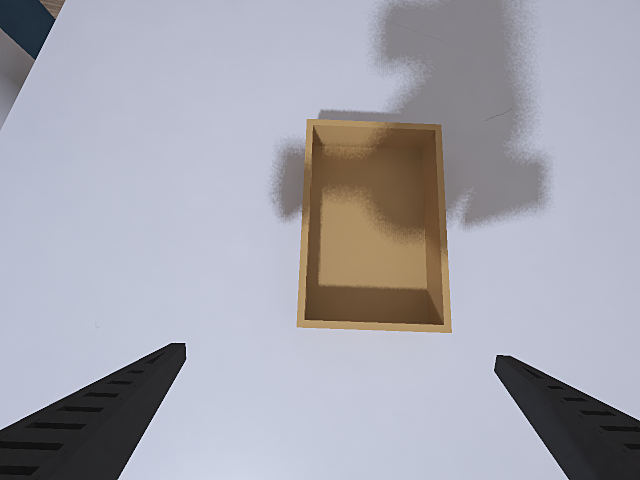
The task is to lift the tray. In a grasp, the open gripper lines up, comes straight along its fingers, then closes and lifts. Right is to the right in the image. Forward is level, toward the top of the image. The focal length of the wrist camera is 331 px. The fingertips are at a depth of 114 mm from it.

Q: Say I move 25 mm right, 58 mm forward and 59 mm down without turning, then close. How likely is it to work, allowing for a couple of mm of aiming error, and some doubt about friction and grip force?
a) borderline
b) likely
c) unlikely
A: a

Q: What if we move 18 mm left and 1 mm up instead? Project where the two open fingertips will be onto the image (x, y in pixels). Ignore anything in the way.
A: (132, 351) and (444, 363)

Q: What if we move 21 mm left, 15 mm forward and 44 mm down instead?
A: (179, 308) and (400, 317)

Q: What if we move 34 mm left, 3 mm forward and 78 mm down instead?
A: (178, 331) and (364, 338)

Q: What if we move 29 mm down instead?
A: (211, 343) and (459, 353)

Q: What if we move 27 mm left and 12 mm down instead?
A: (126, 347) and (407, 358)

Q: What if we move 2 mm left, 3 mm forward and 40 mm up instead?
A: (112, 354) and (579, 372)
